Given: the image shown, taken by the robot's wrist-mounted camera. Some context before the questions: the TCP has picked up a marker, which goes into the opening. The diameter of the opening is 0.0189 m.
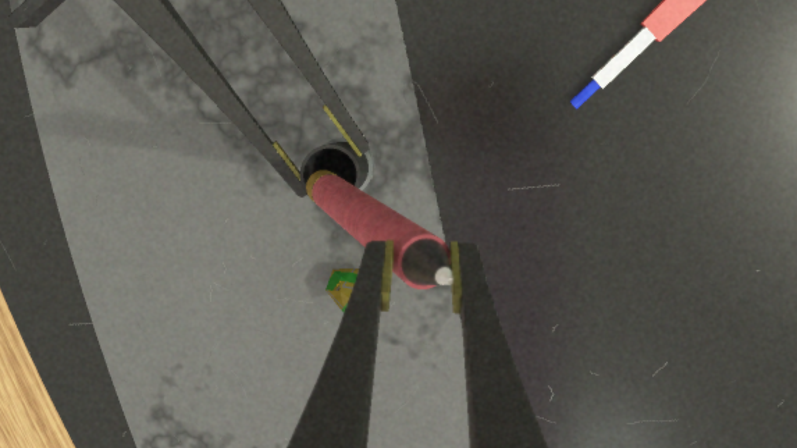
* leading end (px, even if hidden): x=322, y=186
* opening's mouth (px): x=329, y=175
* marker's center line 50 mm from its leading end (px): x=356, y=211
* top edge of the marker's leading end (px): x=322, y=172
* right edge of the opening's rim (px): x=356, y=175
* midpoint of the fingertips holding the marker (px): x=421, y=248
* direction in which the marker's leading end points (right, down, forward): [-0.29, -0.19, 0.94]
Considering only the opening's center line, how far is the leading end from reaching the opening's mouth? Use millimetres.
Unclear from nearly end-on: probably 0 to 21 mm. A look from the side would settle it.
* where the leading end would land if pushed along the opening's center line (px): x=323, y=186
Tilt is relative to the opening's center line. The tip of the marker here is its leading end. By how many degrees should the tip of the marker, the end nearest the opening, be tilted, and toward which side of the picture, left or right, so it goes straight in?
19° to the right
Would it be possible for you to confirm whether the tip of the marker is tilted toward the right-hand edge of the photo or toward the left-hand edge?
It is tilted toward the left-hand edge.
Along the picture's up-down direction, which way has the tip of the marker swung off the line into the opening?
Upward
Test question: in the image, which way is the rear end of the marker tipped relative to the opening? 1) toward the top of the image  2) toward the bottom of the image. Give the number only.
2
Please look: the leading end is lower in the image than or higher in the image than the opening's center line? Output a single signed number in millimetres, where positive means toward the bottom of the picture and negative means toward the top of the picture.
3.9
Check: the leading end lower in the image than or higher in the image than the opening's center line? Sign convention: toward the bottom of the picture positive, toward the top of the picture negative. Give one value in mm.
3.9
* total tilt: 19°
